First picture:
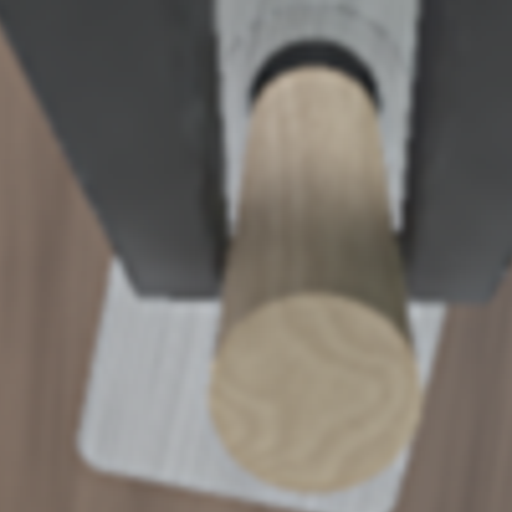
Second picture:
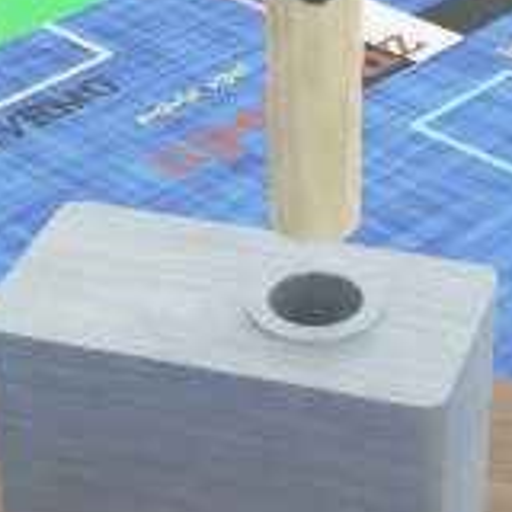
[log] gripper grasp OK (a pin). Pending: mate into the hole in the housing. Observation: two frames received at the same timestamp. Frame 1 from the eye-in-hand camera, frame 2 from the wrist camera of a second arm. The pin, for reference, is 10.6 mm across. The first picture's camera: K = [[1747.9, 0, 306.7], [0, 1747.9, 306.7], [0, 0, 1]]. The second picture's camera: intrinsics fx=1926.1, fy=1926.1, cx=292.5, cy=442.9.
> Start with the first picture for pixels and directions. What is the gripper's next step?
It's lined up and straight, so push it straight in.
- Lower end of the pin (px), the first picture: (313, 133)
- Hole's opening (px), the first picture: (314, 104)
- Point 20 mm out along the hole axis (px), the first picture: (313, 159)
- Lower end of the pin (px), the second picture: (314, 218)
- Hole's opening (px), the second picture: (315, 298)
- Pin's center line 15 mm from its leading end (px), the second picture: (314, 104)
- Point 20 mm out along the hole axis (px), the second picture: (314, 153)
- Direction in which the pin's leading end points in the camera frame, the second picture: [0.01, 0.78, 0.63]
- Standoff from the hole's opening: 11.3 mm
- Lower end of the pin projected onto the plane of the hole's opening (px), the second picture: (315, 298)
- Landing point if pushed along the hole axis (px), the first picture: (314, 104)
